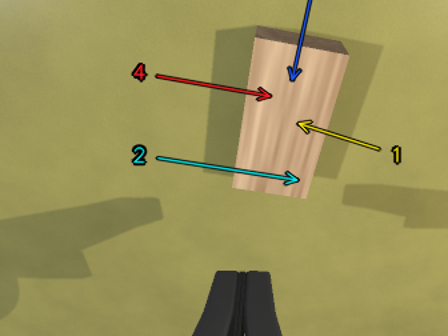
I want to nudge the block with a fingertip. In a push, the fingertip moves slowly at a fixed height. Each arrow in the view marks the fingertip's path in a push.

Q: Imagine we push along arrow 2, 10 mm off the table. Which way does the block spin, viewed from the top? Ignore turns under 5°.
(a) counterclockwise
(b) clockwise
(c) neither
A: a
